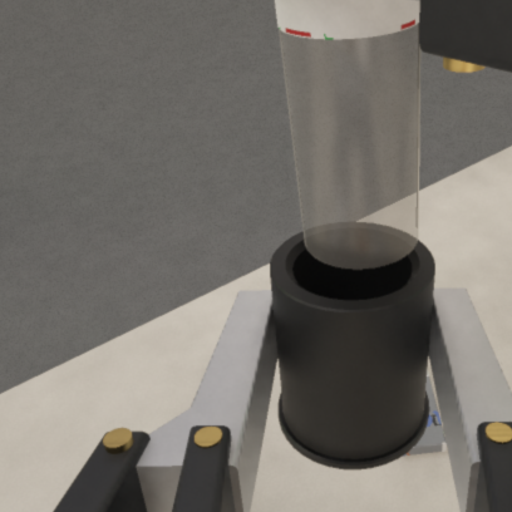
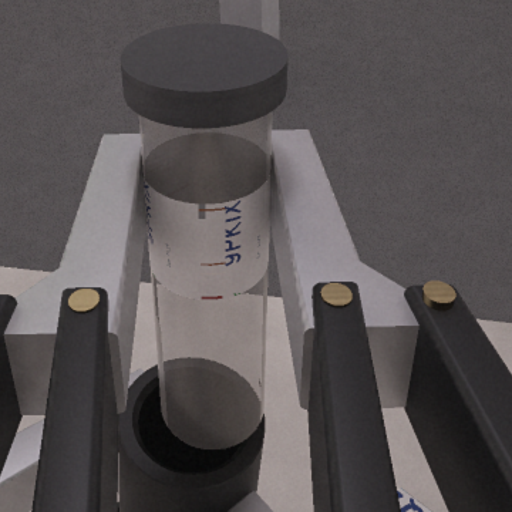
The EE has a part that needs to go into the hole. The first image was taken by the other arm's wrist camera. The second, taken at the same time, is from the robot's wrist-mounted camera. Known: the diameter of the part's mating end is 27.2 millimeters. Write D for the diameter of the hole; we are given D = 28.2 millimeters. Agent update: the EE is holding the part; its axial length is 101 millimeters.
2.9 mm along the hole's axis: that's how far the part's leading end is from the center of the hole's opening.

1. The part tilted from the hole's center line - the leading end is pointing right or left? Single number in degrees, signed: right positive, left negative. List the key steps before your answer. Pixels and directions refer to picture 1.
Leading end at (361, 238)
50 mm back along its center line: (349, 18)
If it were straight, that would be at (361, 15)
The difference has a component of 12.4 px left
At about 5.22 px/mm, that's 12.4 / 5.22 = 2.4 mm
Its tail end leans asin(2.4 / 50) = 3° that way, so its leading end points right
Answer: 3
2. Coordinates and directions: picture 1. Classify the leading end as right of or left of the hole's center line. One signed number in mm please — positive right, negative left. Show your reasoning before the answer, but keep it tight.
Leading end at (361, 238), hole at (352, 260)
Gap along the axis ≈ 2.9 mm
Pushed straight in, it lands at (361, 249)
Its miss has a component of 9.0 px right
Scale that way ≈ 4.21 px/mm
Offset = 9.0 / 4.21 = 2.1 mm
Answer: 2.1
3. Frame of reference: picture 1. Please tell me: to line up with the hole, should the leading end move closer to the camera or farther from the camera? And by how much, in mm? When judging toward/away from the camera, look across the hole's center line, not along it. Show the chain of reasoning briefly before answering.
Picture 1: leading end at (361, 238), hole at (352, 260)
Picture 2: leading end at (212, 403), hole at (191, 416)
Let g be the gap along the axis, d the offset away from picture 1's camera, and s the offset to the right in picture 1
s ≈ 2.1 mm
In picture 1 it looks 5.2 mm out along the axis: 0.84 g + 0.54 d = 5.2
In picture 2 it looks 5.3 mm across the axis (right is positive): 0.73 d + 0.68 s = 5.3
Solving: g = 2.8 mm, d = 5.3 mm
Answer: 5.3 mm closer
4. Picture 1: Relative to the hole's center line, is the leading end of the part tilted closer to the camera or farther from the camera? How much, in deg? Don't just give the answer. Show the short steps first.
If it were straight, the part would be seen about 60° from end-on
It's seen about 57° from end-on
Its tail end leans 60 - 57 = 3° closer to the camera, so its leading end points farther from the camera
Answer: 3° farther
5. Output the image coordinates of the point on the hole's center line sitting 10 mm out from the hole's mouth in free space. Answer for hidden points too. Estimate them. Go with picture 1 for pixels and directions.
(352, 223)
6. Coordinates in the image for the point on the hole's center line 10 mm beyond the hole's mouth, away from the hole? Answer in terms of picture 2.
(193, 390)
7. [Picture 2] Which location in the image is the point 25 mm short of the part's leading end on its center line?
(210, 334)
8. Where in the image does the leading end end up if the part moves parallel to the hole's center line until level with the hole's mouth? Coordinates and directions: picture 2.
(212, 411)
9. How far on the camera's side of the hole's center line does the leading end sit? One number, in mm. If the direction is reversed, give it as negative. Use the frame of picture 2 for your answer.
-2.1
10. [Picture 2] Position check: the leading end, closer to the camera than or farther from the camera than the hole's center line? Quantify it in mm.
2.1 mm farther
